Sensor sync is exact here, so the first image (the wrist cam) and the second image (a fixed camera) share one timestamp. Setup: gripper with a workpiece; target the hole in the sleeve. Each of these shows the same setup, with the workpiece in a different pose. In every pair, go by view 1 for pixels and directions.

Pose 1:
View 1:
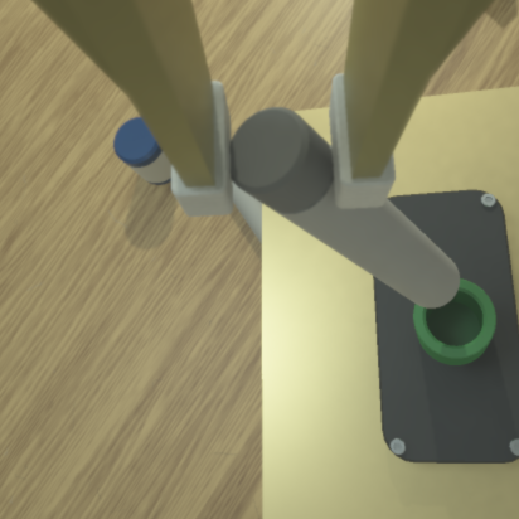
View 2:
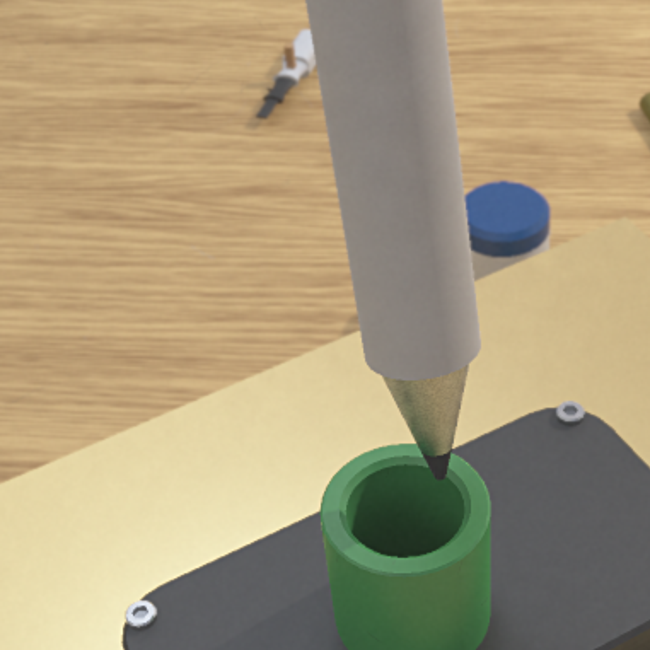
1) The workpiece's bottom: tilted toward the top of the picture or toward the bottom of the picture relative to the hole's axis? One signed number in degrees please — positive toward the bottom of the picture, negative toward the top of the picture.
3
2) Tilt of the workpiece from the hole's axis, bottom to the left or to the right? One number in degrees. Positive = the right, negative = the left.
15
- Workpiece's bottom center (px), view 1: [451, 295]
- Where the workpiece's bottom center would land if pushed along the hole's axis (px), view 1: [451, 297]

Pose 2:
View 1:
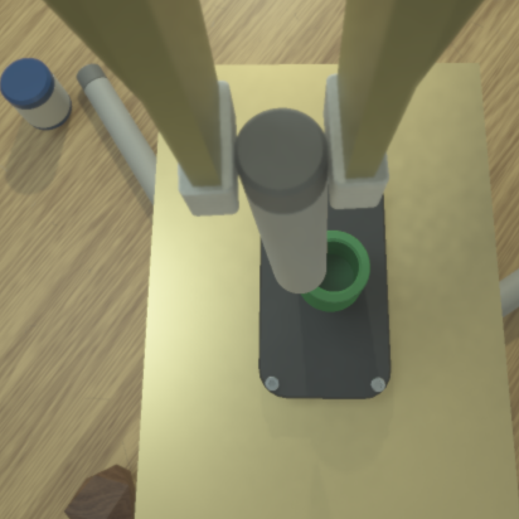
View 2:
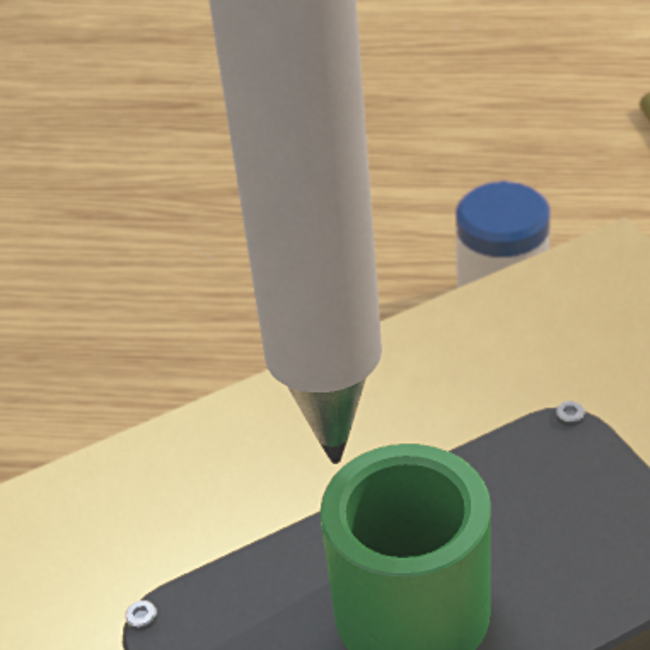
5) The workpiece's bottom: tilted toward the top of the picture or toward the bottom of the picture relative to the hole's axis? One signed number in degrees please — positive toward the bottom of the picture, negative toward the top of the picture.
1
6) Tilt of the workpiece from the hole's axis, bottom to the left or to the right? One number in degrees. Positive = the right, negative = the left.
2
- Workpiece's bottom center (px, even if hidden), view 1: [301, 280]
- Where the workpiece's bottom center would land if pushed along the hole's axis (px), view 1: [301, 281]

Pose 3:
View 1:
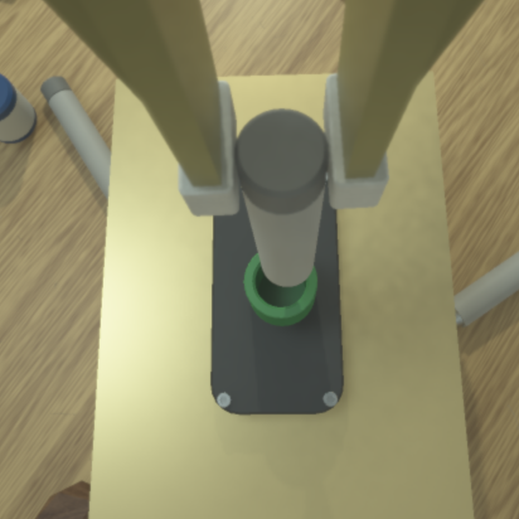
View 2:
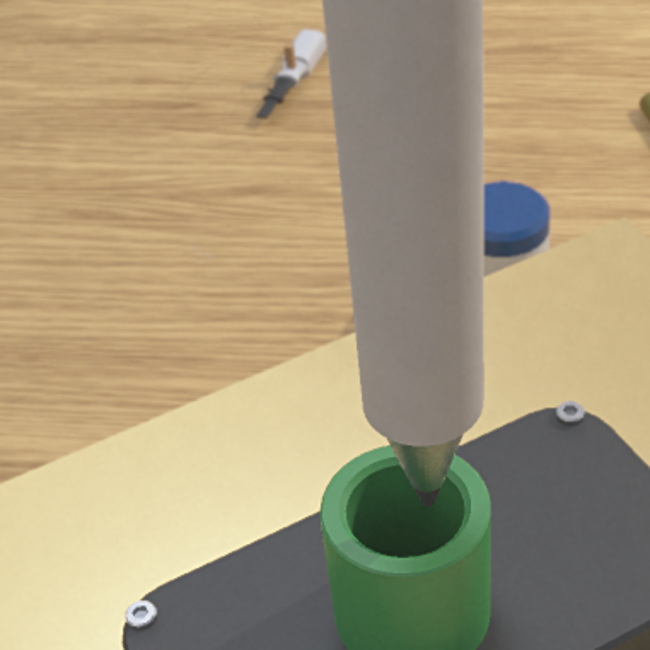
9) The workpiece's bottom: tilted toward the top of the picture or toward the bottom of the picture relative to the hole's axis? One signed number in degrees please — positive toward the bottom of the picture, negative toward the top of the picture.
0
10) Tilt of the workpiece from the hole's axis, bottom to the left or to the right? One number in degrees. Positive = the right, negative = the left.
0
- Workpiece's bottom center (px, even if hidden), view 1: [288, 272]
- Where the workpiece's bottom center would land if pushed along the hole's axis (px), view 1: [288, 273]
